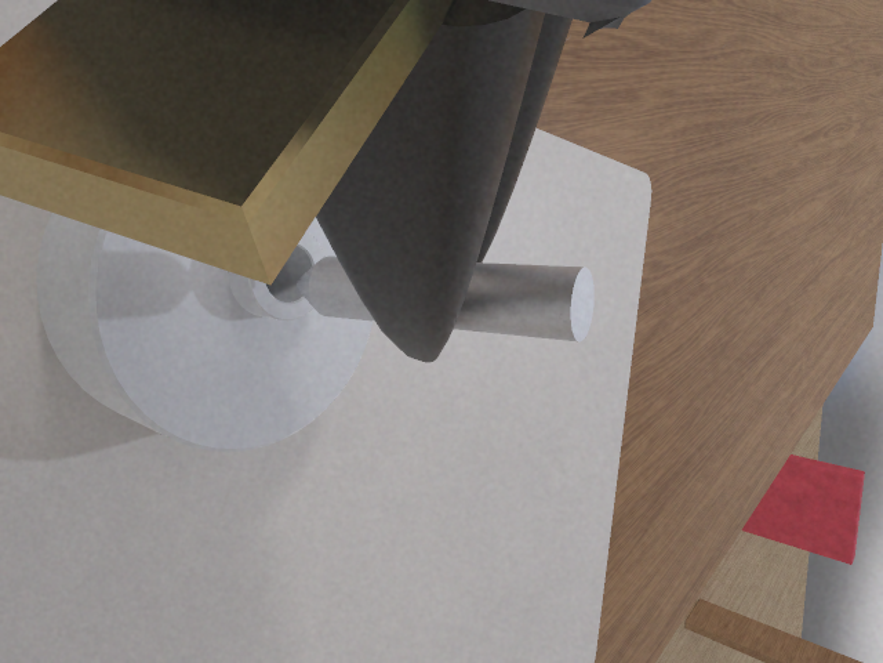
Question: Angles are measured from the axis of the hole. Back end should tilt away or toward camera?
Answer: toward
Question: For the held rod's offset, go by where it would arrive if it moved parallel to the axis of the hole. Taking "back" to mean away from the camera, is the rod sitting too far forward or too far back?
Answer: too far forward
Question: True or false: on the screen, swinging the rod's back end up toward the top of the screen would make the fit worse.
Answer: True
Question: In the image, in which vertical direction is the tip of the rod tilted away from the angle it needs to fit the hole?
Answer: Down
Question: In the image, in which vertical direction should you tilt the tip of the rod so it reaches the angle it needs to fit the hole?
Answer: Up
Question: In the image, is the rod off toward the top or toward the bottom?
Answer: Bottom
